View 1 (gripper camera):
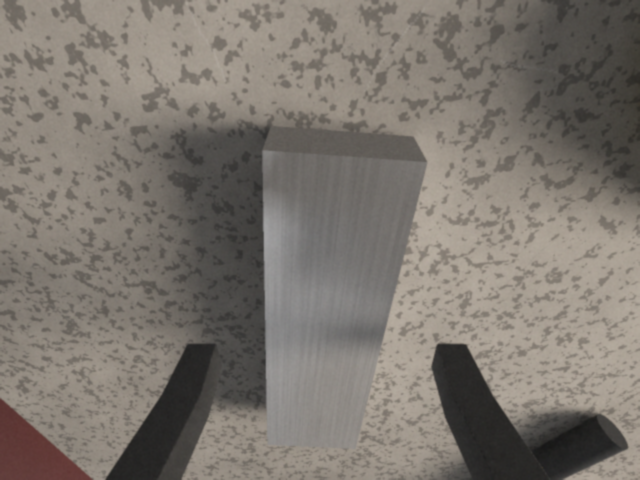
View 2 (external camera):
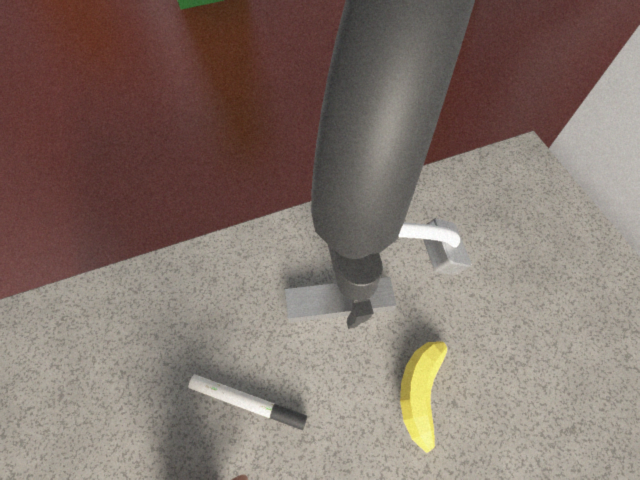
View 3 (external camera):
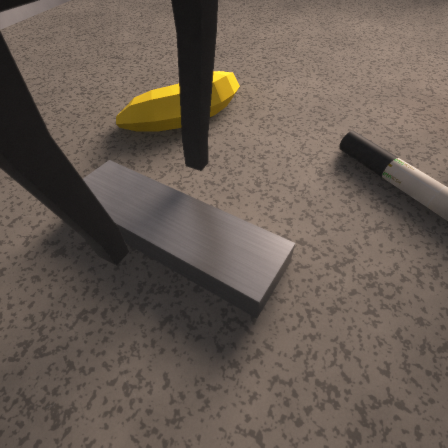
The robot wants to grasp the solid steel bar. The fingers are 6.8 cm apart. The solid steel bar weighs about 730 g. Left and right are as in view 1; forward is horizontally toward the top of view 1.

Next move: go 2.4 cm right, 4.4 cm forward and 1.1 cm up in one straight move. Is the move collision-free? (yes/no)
yes
